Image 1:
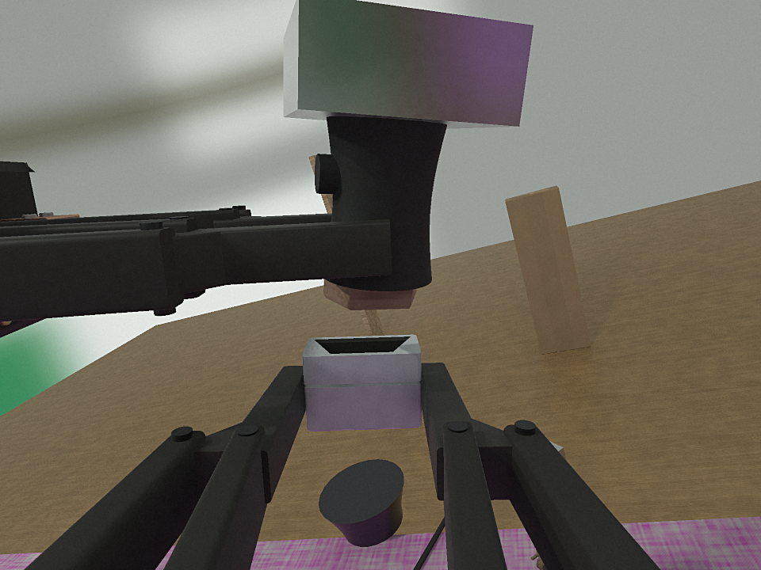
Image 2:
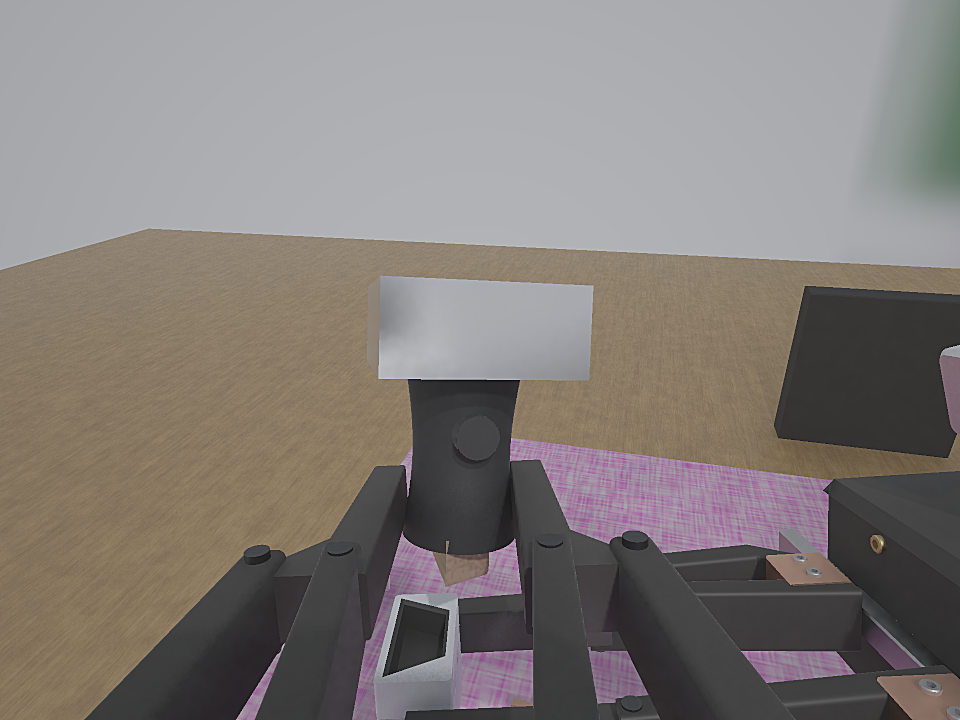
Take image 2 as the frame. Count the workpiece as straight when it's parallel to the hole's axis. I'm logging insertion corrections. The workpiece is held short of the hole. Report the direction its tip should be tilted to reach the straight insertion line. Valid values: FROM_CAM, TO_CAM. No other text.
FROM_CAM
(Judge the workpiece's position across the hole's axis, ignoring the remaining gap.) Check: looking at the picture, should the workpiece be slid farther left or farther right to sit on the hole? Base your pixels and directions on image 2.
Farther left
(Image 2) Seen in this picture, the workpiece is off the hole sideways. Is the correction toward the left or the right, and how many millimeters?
Toward the left, 11 mm
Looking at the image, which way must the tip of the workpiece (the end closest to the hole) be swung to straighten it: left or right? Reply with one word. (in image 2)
right
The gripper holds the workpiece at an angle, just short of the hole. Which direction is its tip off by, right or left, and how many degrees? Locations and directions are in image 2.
Left, 5 degrees
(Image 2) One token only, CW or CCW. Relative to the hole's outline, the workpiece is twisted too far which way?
CCW
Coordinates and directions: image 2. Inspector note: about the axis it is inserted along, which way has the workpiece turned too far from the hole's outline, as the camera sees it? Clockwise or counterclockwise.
counterclockwise
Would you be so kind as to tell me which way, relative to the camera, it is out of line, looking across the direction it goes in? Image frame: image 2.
Away from the camera
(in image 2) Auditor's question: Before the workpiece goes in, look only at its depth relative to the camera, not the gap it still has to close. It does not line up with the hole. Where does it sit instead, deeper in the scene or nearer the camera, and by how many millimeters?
Deeper in the scene, 4 mm
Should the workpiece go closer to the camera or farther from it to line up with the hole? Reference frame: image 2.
Closer
